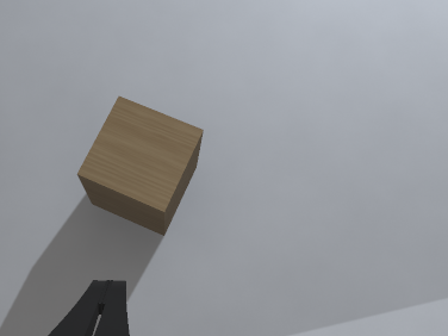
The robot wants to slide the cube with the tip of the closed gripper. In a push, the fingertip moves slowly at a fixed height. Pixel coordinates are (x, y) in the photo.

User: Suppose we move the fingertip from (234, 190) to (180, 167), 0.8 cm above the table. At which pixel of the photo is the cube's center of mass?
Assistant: (143, 170)

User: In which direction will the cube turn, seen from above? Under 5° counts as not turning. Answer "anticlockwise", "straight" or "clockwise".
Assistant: anticlockwise
